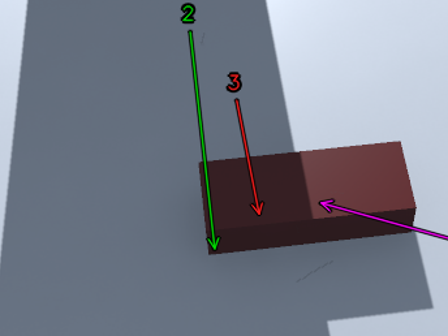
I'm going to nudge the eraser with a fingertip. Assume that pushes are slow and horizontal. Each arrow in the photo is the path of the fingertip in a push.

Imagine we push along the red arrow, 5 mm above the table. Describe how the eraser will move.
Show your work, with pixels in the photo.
The push goes from (236, 100) to (259, 214).
In the photo, it goes mostly down.
The center of mass is at (305, 197).
The push's line passes left of the center of mass.
Pushing down, left of the center of mass, turns it counterclockwise.
Answer: It slides, and turns counterclockwise by about 35° (seen from above).
